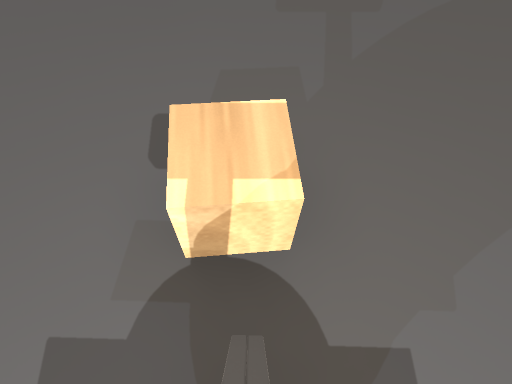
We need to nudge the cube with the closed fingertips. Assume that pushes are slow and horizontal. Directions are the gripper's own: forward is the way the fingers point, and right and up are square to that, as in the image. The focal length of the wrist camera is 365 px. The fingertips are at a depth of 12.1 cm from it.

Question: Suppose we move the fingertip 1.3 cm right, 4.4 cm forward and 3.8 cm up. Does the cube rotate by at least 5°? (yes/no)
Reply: yes
